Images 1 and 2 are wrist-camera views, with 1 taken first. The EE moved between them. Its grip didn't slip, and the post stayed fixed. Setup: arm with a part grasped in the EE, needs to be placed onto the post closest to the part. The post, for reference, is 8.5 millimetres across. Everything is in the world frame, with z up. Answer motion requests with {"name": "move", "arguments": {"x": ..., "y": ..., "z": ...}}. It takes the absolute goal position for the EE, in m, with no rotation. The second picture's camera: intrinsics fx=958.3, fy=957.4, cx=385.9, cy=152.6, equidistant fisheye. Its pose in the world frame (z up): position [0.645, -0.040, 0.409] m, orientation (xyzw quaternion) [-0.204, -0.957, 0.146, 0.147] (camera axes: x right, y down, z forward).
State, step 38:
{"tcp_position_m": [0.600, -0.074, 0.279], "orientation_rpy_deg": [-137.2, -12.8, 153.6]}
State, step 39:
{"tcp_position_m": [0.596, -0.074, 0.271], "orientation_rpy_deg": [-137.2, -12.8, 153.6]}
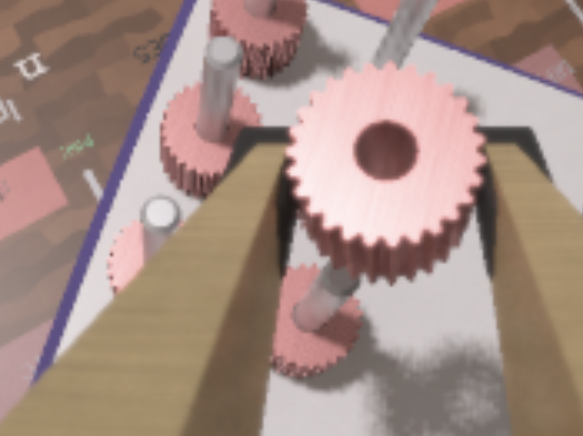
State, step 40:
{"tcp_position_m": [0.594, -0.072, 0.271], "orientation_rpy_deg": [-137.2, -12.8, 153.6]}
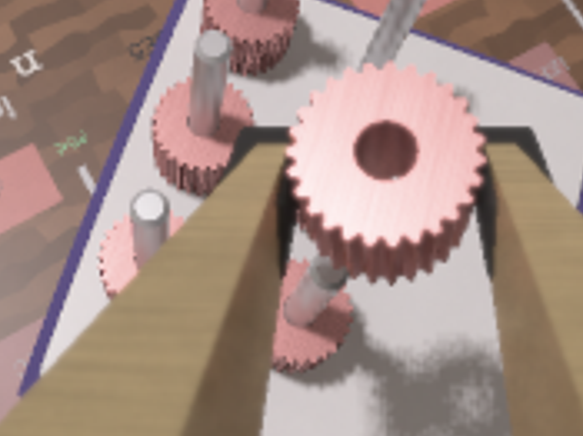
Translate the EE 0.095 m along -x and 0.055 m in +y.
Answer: {"name": "move", "arguments": {"x": 0.499, "y": -0.017, "z": 0.271}}
